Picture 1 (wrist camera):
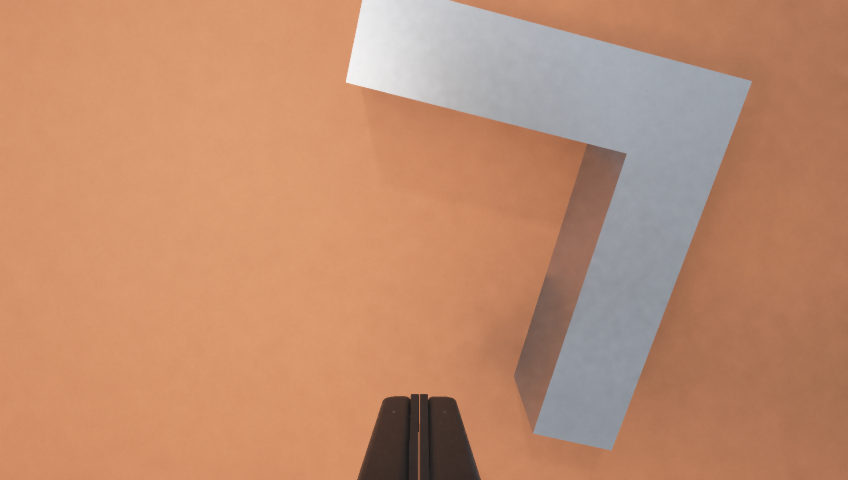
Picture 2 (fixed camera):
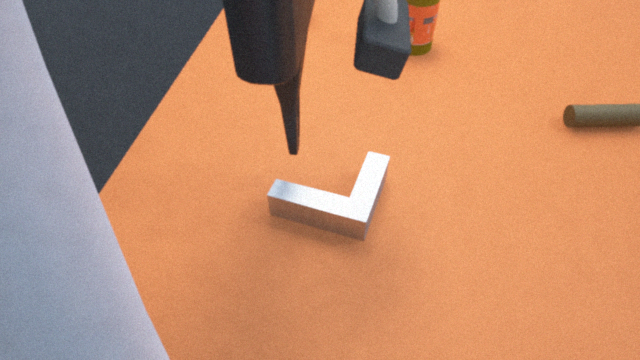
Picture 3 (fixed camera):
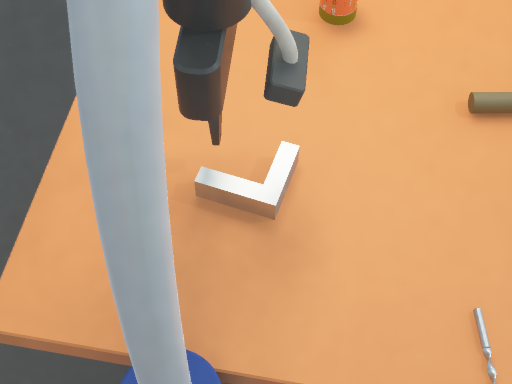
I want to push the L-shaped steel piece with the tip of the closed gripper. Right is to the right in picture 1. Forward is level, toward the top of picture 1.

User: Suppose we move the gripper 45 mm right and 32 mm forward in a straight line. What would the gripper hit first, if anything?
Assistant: Nothing
